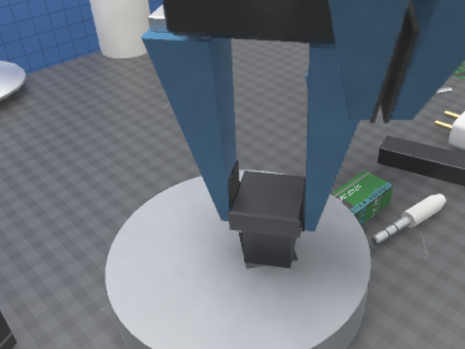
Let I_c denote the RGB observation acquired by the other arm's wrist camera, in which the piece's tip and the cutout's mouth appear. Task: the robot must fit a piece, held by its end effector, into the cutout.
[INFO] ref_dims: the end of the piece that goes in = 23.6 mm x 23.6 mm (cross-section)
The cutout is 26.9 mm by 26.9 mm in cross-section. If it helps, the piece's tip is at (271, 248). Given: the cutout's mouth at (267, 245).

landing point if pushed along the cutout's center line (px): (271, 250)
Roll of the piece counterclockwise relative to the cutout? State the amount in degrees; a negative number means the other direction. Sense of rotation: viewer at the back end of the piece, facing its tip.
-22
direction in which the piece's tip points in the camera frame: [0.02, 0.82, 0.58]
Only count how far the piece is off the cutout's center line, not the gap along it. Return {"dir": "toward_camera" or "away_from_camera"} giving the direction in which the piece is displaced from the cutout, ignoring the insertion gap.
{"dir": "toward_camera"}
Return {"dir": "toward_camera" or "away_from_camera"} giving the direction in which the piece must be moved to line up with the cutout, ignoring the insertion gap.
{"dir": "away_from_camera"}
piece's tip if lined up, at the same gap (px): (267, 243)
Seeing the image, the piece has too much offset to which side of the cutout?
The right
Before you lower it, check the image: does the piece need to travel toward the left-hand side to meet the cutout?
Yes
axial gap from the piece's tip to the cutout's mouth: 1.7 mm
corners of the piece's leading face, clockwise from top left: (253, 230), (296, 235), (290, 268), (244, 262)
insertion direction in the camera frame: [0.02, 0.82, 0.58]
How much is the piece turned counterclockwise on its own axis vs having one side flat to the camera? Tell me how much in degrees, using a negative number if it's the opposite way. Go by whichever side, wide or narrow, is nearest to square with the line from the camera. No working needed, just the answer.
-11
